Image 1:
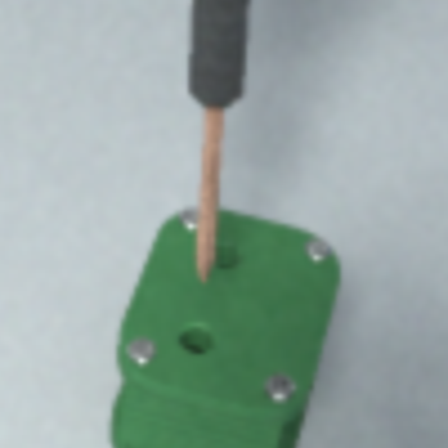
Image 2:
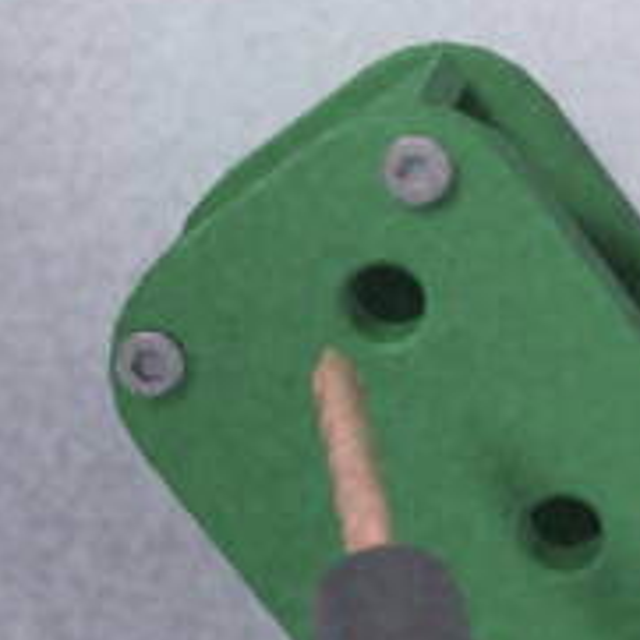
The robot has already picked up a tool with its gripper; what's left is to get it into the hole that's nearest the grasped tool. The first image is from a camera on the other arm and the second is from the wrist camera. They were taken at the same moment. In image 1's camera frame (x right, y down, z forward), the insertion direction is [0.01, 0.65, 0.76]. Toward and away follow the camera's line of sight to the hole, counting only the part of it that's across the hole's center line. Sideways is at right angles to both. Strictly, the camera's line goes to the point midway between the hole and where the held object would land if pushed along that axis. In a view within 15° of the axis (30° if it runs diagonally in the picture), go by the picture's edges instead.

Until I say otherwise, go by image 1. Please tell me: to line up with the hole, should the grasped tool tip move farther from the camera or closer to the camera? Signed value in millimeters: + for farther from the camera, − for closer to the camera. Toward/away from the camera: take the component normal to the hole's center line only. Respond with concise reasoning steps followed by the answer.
Image 1: leading end at (203, 282), hole at (197, 337)
Image 2: leading end at (330, 348), hole at (384, 306)
Let g be the gap along the axis, d the offset away from image 1's camera, and s the offset to the right in image 1
s ≈ -0.4 mm
In image 1 it looks 9.3 mm out along the axis: 0.66 g + 0.75 d = 9.3
In image 2 it looks -2.2 mm across the axis (right is positive): 0.93 d - 0.37 s = -2.2
Solving: g = 17.0 mm, d = -2.5 mm
=> 2.5

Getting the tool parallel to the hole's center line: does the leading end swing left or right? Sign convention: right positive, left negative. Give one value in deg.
-4

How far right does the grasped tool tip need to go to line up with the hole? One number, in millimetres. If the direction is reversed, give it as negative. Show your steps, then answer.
Leading end at (203, 282), hole at (197, 337)
Gap along the axis ≈ 16.9 mm
Pushed straight in, it lands at (193, 348)
Its miss has a component of 2.0 px left
Scale that way ≈ 5.63 px/mm
Offset = 2.0 / 5.63 = 0.4 mm
=> 0.4

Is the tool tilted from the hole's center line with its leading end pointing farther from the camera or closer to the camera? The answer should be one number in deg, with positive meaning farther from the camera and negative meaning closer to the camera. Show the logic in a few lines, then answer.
If it were straight, the tool would be seen about 44° from end-on
It's seen about 59° from end-on
Its tail end leans 59 - 44 = 15° farther from the camera, so its leading end points closer to the camera
=> -15
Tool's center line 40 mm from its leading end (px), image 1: (217, 60)
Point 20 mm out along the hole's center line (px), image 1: (209, 259)
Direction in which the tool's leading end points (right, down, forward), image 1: [0.02, 0.83, 0.56]
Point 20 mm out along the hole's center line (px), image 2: (346, 393)
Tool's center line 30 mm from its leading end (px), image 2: (377, 571)
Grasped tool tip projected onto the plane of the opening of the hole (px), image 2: (363, 279)

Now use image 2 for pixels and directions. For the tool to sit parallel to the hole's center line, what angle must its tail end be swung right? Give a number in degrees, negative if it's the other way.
-16

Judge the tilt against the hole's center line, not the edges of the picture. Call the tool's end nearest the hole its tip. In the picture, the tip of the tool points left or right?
left
